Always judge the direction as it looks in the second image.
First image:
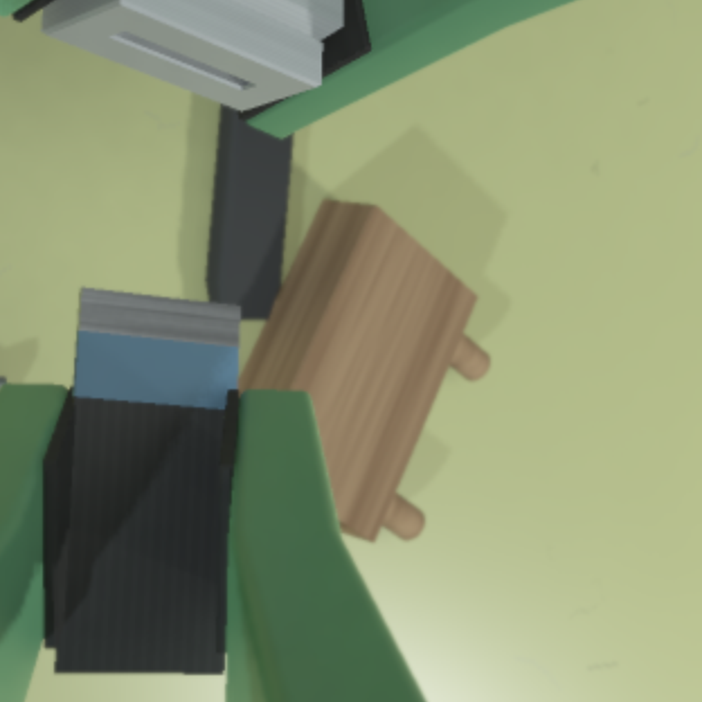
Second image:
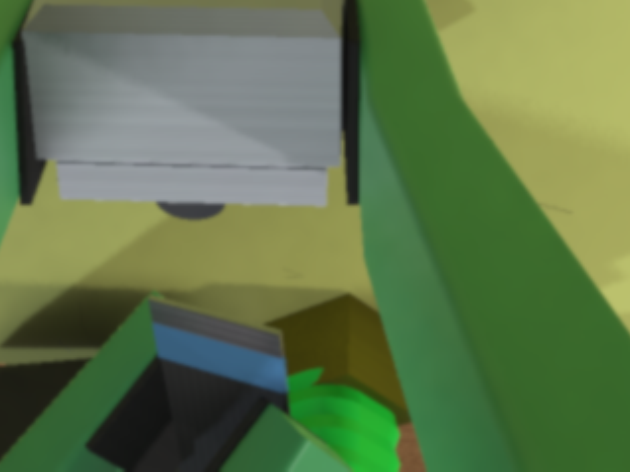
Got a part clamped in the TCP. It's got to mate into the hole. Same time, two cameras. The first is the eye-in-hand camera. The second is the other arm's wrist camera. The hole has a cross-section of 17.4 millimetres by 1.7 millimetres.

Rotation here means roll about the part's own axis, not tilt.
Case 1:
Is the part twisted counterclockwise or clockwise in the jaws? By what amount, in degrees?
counterclockwise, 28°
